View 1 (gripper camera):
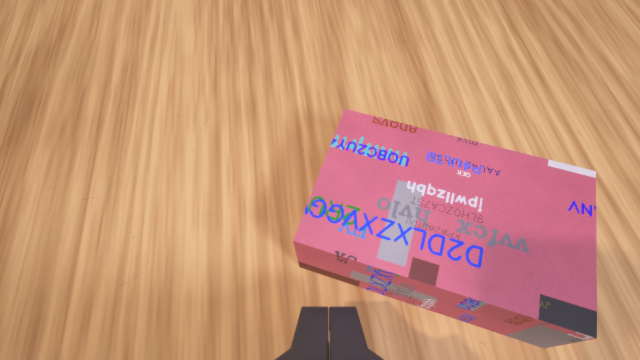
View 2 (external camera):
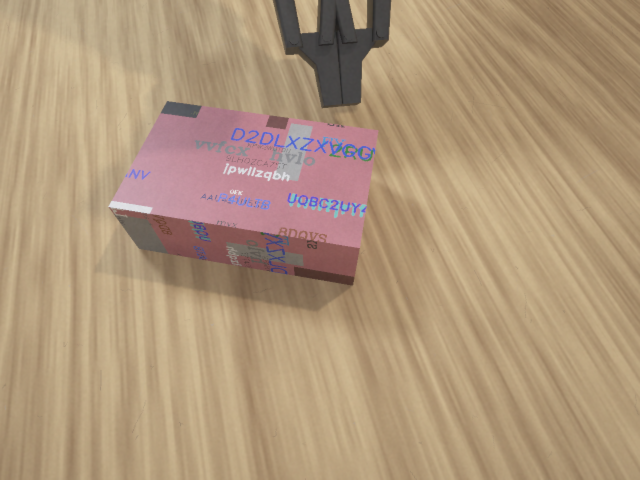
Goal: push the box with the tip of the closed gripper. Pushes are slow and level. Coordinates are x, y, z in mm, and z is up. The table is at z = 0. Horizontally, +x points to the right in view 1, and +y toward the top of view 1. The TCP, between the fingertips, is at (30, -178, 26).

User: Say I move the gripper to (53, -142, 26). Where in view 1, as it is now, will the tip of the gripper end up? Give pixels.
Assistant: (389, 220)

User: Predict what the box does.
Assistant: It slides, and turns clockwise by about 15° (seen from above).

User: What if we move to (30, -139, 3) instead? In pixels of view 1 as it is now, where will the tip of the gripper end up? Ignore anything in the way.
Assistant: (327, 233)

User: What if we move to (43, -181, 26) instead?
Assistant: (368, 328)

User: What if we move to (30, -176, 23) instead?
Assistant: (328, 315)

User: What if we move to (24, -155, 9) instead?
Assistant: (312, 266)

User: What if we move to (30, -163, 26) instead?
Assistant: (328, 275)

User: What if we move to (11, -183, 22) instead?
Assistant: (271, 338)
